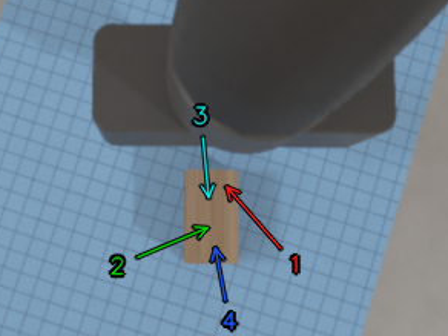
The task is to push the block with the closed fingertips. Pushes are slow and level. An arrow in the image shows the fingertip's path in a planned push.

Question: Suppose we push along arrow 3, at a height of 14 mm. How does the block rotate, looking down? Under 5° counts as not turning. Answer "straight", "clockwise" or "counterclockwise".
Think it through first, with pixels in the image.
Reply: The push goes from [202, 137] to [208, 197].
In the image, it goes mostly down.
The center of mass is at [210, 216].
The push's line passes through the center of mass.
Pushing down, through the center of mass, slides it with almost no turn.
Answer: straight
